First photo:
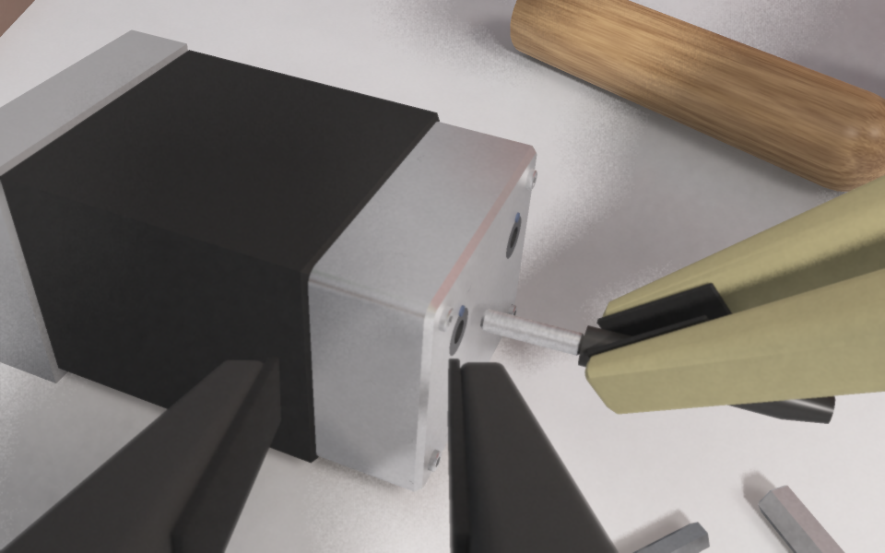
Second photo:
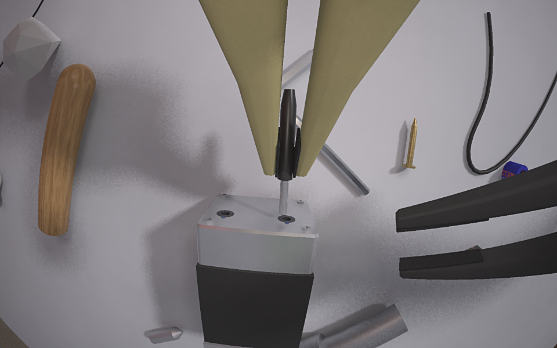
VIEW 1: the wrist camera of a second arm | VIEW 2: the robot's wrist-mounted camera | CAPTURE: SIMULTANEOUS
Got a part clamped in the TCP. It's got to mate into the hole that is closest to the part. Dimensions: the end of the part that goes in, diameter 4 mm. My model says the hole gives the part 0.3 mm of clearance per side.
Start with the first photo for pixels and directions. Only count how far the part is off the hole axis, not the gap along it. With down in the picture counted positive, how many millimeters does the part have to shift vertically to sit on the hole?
3 mm
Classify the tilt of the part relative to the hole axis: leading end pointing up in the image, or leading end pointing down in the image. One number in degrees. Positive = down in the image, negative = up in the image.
+2.7
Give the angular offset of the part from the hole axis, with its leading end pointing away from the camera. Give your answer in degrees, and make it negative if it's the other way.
-0.7
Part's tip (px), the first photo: (482, 319)
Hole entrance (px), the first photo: (458, 331)
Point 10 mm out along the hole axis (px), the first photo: (512, 348)
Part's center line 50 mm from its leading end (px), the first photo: (776, 395)
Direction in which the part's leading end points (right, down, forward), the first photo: [-0.94, -0.24, 0.24]
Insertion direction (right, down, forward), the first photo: [-0.93, -0.28, 0.25]
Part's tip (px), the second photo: (282, 214)
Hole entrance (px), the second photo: (286, 218)
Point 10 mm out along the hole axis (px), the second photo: (288, 200)
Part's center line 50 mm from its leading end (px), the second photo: (288, 108)
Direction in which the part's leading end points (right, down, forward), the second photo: [-0.04, 0.96, 0.26]
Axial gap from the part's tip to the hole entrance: 4 mm
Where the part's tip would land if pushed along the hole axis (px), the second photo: (282, 220)
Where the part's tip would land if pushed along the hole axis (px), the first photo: (464, 313)
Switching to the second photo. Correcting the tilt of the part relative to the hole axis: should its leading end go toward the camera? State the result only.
Yes
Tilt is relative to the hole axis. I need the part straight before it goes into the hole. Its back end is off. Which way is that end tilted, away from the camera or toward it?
Toward the camera.
